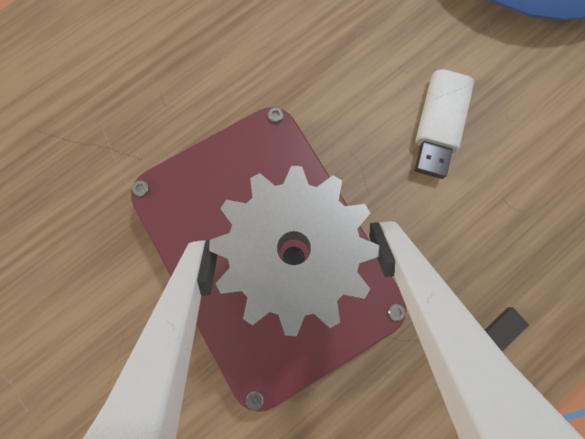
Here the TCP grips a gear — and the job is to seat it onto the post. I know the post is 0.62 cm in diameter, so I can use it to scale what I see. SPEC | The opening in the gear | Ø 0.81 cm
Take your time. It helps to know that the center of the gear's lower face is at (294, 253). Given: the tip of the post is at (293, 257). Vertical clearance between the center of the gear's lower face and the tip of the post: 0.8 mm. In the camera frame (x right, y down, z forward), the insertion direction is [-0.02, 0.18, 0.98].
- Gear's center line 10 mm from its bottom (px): (294, 250)
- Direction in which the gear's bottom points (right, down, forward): [0.02, 0.17, 0.99]
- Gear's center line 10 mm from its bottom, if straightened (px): (295, 250)

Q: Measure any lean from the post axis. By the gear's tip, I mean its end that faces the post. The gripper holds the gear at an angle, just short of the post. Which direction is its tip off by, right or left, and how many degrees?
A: Right, 2 degrees
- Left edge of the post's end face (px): (282, 257)
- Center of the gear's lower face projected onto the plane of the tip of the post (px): (294, 254)
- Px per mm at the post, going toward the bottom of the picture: 3.6

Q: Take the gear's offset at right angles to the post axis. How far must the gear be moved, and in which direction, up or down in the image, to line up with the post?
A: 1 mm down

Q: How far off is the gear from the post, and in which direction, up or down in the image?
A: 1 mm up
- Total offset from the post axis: 1 mm
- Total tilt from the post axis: 2°
